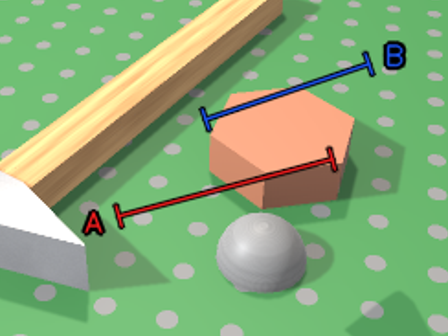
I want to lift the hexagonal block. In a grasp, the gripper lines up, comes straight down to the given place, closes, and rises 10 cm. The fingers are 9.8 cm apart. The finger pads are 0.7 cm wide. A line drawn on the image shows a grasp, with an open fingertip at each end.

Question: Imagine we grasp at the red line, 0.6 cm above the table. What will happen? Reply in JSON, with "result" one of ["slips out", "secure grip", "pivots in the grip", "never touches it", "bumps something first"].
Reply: {"result": "bumps something first"}
